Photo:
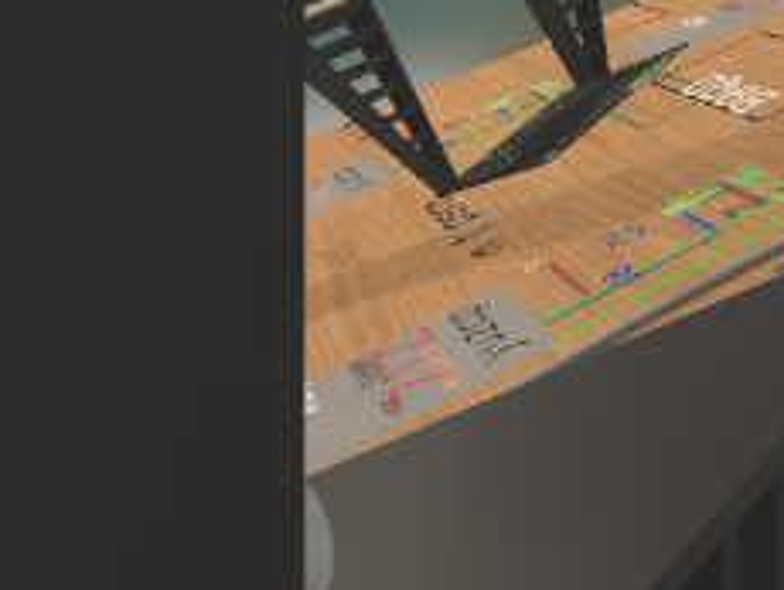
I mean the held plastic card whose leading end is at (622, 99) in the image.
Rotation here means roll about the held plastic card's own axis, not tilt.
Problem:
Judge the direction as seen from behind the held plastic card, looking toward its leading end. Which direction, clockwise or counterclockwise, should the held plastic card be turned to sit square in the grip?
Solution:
Counterclockwise
